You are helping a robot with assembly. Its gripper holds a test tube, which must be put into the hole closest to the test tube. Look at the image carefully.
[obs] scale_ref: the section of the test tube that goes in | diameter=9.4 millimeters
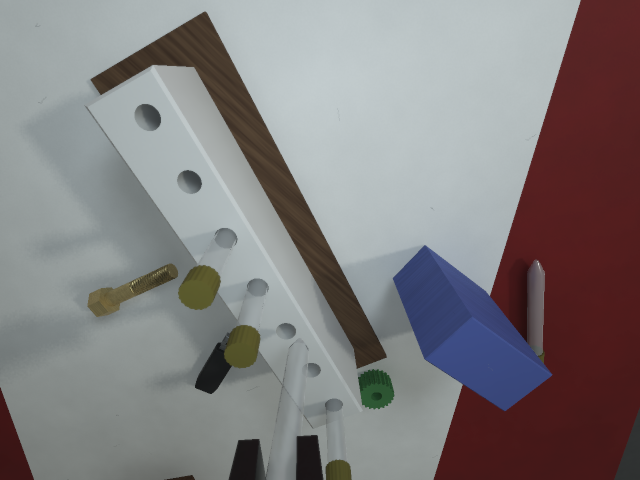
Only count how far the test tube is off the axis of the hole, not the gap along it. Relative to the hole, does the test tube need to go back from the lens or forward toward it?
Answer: Back from the lens, 4.1 mm.
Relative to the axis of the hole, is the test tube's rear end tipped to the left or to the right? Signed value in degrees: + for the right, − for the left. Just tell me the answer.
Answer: -3.2
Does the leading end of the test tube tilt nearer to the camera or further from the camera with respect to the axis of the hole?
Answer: further
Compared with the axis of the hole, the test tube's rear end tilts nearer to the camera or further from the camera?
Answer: nearer
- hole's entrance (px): (286, 331)
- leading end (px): (300, 340)
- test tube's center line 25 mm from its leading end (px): (295, 377)
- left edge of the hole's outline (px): (276, 330)
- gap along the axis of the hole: 11.1 mm
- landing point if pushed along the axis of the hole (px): (300, 325)
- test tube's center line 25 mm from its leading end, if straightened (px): (298, 380)
